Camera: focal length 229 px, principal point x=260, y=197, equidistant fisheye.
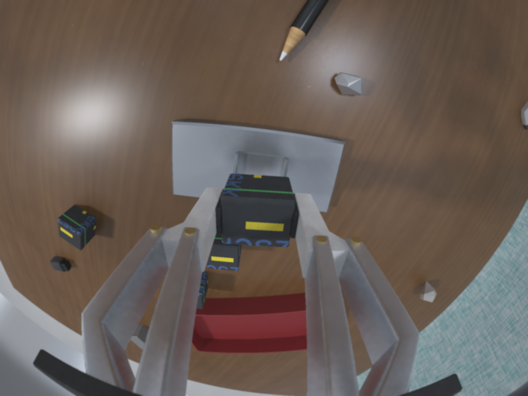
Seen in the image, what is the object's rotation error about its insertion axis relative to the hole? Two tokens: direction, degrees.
anticlockwise 3
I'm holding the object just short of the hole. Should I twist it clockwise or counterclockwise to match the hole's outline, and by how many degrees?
Clockwise, 3 degrees.
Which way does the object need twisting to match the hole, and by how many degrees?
Clockwise, 3°
